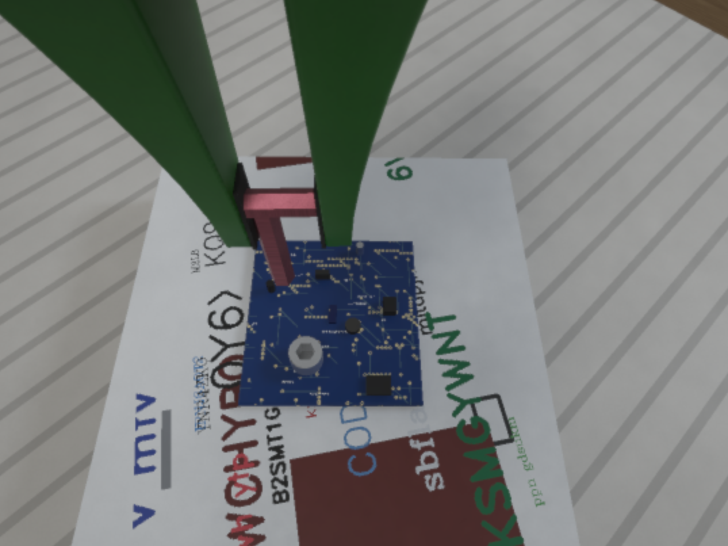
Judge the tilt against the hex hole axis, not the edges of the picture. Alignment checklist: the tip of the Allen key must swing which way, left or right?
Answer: left
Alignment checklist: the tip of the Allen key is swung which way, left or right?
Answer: right
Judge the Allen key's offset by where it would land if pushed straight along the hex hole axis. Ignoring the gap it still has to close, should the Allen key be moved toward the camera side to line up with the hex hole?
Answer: Yes
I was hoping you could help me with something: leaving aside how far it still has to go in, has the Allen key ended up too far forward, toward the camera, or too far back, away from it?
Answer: back
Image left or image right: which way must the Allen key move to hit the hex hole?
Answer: Image right
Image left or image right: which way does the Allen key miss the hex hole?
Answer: Image left
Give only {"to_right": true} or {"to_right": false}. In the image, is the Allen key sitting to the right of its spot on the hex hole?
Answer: {"to_right": false}
